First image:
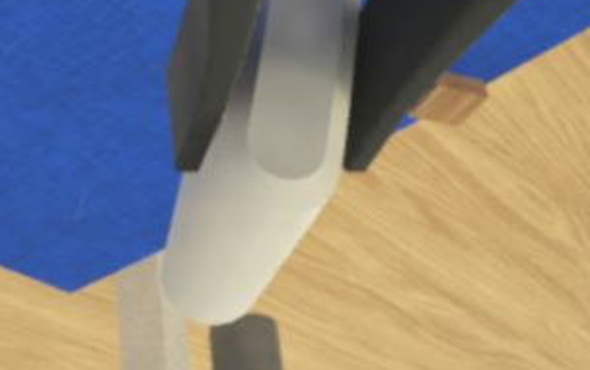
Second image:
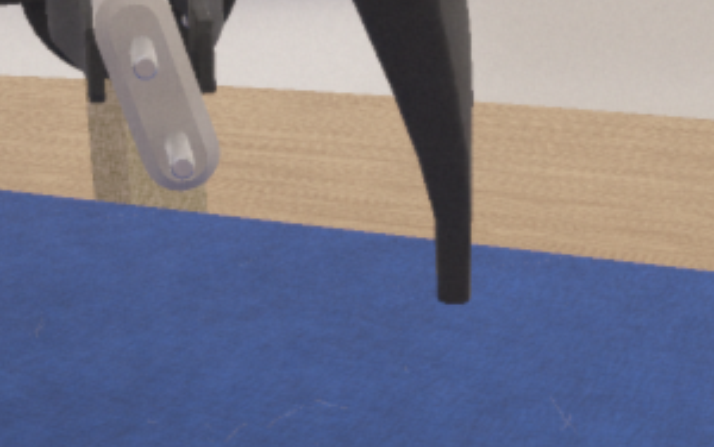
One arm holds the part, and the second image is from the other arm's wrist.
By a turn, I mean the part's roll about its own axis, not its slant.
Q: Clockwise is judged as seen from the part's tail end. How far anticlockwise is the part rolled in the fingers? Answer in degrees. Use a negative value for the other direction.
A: -16
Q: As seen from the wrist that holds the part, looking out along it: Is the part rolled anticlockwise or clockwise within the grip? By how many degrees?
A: clockwise, 16 degrees
